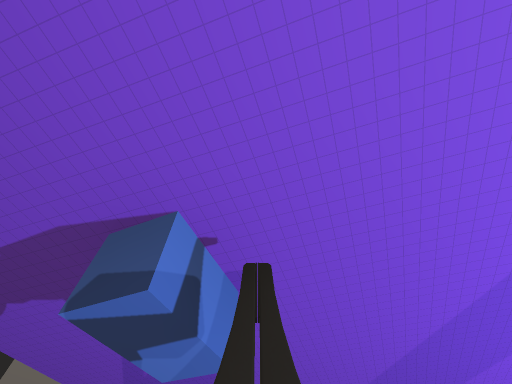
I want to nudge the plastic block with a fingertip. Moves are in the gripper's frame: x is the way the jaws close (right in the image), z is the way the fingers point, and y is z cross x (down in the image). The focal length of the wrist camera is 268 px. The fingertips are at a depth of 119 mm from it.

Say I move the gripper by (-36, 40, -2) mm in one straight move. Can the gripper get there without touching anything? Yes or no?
No

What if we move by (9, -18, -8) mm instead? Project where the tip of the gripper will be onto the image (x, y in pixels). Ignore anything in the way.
(281, 253)
